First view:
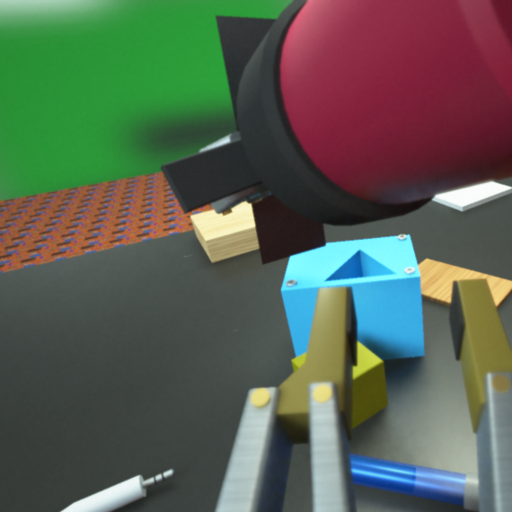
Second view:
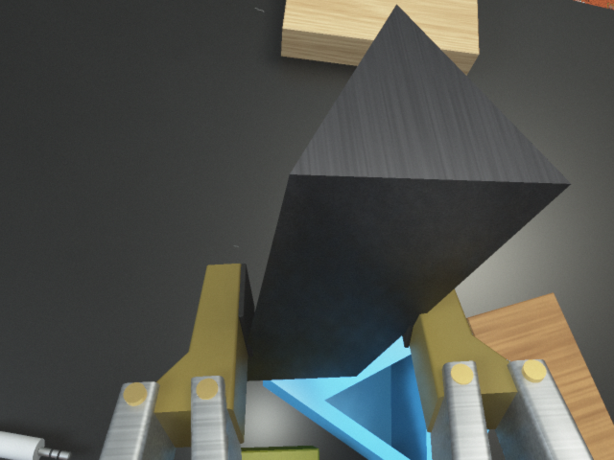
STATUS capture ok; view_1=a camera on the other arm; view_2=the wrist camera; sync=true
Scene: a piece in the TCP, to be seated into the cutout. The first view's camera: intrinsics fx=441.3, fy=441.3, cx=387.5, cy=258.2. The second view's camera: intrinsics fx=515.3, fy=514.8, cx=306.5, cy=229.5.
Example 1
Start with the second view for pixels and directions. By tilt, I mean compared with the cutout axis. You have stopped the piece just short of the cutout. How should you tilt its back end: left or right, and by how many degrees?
Left, 5°
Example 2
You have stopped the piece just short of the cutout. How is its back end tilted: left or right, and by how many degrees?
Right, 5°
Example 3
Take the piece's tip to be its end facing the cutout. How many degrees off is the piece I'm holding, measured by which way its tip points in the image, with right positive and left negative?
-5°
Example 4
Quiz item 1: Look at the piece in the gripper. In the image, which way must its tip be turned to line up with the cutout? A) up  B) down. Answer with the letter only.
A
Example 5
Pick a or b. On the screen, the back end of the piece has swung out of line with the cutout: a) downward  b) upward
b
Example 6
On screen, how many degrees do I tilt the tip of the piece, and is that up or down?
8°, up
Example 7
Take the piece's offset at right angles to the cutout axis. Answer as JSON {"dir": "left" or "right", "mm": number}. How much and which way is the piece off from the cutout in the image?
{"dir": "left", "mm": 37}
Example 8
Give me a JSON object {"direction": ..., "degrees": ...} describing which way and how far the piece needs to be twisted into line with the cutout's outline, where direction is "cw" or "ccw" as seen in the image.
{"direction": "cw", "degrees": 37}
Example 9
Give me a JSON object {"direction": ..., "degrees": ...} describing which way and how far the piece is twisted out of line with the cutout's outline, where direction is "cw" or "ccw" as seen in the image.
{"direction": "ccw", "degrees": 37}
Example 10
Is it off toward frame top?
Yes
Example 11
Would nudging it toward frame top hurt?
Yes
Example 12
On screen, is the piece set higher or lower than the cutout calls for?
higher
